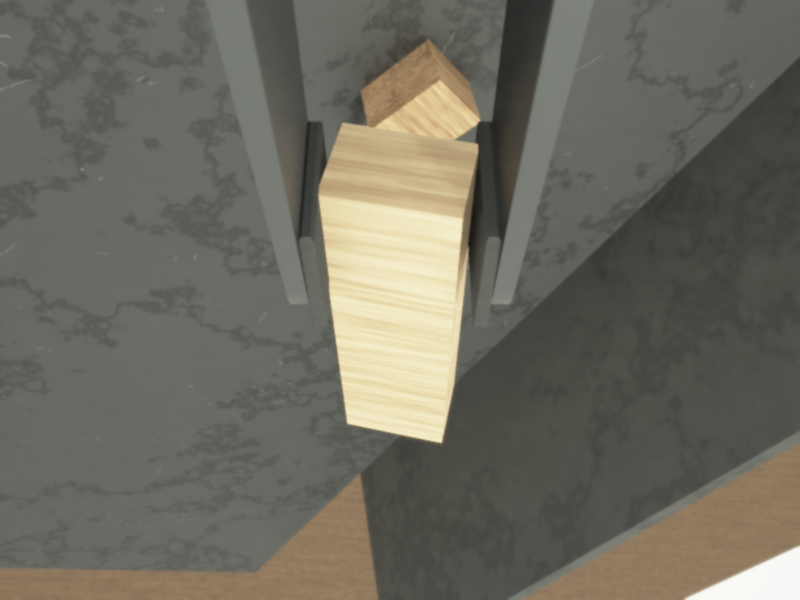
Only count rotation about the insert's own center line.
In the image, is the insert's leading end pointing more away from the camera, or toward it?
away

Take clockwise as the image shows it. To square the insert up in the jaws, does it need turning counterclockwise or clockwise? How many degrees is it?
counterclockwise, 13 degrees
